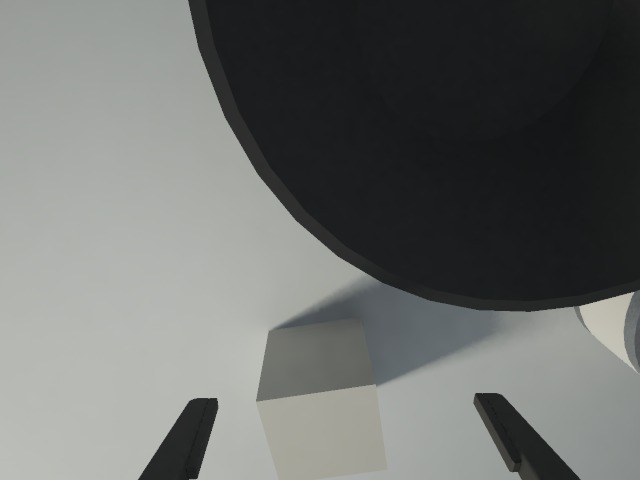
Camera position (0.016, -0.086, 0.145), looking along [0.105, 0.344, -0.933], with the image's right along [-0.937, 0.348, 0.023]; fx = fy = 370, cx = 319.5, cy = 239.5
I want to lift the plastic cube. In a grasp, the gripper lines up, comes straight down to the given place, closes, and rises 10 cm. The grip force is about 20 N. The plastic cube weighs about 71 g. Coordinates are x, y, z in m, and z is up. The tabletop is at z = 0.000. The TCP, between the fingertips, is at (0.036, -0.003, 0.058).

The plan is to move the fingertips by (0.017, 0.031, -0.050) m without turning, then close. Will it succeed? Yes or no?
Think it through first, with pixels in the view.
Open fingertips: (238, 377) and (405, 375)
Their height above the table: 0.009 m
Way in: clear.
The fingers overlap it by 0.034 m from their tips.
Width at the pads: 0.043 m
Once gripped, the pads press on it about 10° from head-on.
Weight: about 71 g
Center of mass: (323, 394), 0.002 m horizontally from the middle of where it's gripped
The pads can hold that.
Answer: Yes

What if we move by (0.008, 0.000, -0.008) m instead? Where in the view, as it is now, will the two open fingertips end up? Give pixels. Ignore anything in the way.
(202, 390) and (440, 385)

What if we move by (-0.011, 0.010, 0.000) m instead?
(266, 415) and (515, 411)

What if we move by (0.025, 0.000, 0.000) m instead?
(142, 425) and (393, 421)

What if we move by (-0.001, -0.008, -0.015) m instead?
(221, 349) and (453, 346)

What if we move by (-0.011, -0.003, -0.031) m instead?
(261, 321) and (466, 319)

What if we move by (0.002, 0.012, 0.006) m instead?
(227, 447) and (484, 442)

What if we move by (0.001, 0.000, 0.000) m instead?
(214, 403) and (469, 398)
